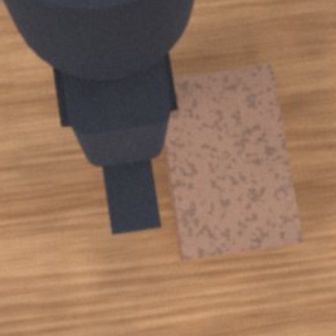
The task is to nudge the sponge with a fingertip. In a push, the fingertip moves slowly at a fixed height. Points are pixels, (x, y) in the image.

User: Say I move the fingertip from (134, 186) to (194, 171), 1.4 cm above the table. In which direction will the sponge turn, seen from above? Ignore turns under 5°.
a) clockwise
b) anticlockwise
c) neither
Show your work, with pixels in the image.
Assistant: In the image, it goes mostly right.
The center of mass is at (224, 165).
The push's line passes through the center of mass.
Pushing right, through the center of mass, slides it with almost no turn.
Answer: c
